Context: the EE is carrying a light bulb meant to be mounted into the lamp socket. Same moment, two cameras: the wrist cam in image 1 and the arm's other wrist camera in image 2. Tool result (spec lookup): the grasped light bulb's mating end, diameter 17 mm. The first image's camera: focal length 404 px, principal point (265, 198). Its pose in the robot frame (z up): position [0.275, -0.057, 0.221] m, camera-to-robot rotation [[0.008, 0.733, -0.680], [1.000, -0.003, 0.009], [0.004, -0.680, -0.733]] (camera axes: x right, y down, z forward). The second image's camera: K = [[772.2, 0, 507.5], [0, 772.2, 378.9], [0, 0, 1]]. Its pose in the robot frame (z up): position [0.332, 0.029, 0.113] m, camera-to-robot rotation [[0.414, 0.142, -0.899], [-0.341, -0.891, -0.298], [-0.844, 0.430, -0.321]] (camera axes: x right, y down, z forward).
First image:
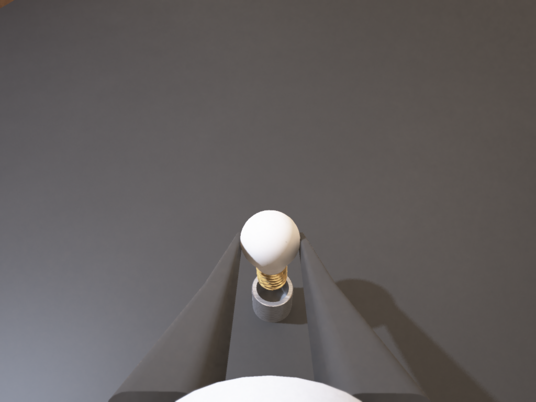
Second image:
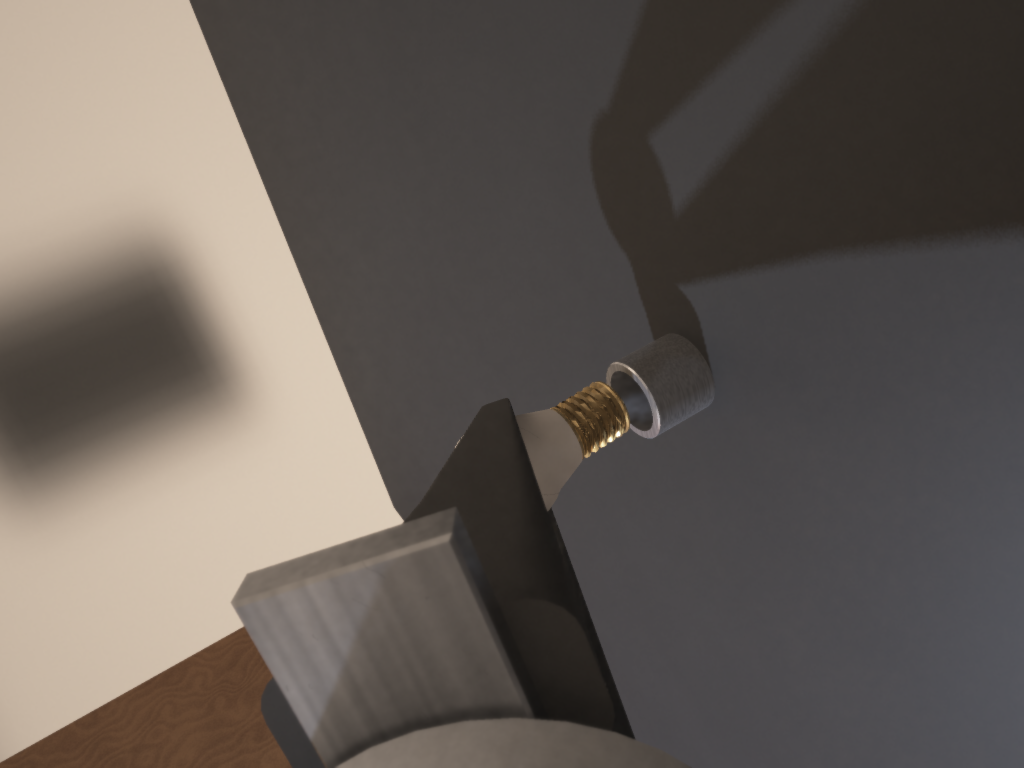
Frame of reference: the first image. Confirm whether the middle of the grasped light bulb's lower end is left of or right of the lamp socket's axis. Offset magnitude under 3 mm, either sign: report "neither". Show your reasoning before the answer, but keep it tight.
Leading end at (272, 277), lamp socket at (272, 287)
Gap along the axis ≈ 4.1 mm
Pushed straight in, it lands at (272, 281)
Its miss has a component of 0.7 px left
Scale that way ≈ 1.76 px/mm
Offset = 0.7 / 1.76 = 0.4 mm
So: neither

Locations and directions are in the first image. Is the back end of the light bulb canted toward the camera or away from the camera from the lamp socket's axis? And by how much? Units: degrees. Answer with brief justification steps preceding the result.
If it were straight, the light bulb would be seen about 32° from end-on
It's seen about 31° from end-on
Its back end leans 32 - 31 = 1° toward the camera, so its leading end points away from the camera
So: toward, 1°

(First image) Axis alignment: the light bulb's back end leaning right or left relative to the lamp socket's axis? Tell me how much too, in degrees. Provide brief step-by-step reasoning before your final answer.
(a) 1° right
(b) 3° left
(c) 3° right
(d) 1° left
Leading end at (272, 277)
50 mm back along its center line: (269, 222)
If it were straight, that would be at (273, 220)
The difference has a component of 4.6 px left
At about 2.12 px/mm, that's 4.6 / 2.12 = 2.2 mm
Its back end leans asin(2.2 / 50) = 3° that way, so its leading end points right
So: b

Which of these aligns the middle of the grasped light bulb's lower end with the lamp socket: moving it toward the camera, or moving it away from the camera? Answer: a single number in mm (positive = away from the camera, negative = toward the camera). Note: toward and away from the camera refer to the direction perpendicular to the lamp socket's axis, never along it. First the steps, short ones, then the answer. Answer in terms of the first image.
The first image: leading end at (272, 277), lamp socket at (272, 287)
The second image: leading end at (612, 406), lamp socket at (631, 401)
Let g be the gap along the axis, d the offset away from the first image's camera, and s the offset to the right in the first image
s ≈ -0.4 mm
In the first image it looks 5.4 mm out along the axis: 0.51 g + 0.86 d = 5.4
In the second image it looks 5.2 mm out along the axis: 0.9 g + 0.39 d - 0.2 s = 5.2
Solving: g = 4.0 mm, d = 3.9 mm
So: -3.9

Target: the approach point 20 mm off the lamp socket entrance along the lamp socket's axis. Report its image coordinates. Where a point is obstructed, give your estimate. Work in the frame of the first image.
(273, 267)

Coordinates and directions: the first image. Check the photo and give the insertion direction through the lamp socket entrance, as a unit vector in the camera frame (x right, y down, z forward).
[0.00, 0.68, 0.73]

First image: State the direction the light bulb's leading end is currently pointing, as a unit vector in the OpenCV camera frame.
[0.04, 0.67, 0.74]

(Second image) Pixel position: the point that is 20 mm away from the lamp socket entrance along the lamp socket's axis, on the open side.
(571, 434)

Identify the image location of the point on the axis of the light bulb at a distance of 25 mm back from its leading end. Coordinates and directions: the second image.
(539, 451)

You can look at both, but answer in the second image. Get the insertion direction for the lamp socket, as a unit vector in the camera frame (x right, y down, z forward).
[0.84, -0.43, 0.32]

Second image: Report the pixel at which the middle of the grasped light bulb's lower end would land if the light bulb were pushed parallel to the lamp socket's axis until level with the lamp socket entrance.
(623, 399)

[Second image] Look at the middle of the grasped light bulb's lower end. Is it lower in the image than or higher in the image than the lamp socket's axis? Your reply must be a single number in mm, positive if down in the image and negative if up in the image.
-1.4
